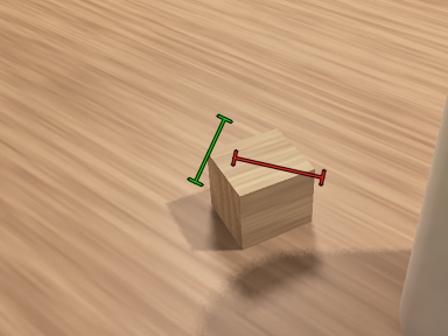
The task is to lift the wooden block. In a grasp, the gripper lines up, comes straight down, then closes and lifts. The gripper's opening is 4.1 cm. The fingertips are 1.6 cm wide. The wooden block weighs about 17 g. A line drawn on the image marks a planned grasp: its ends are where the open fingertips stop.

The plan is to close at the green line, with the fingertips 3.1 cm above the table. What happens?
The fingers miss it, and close on air.
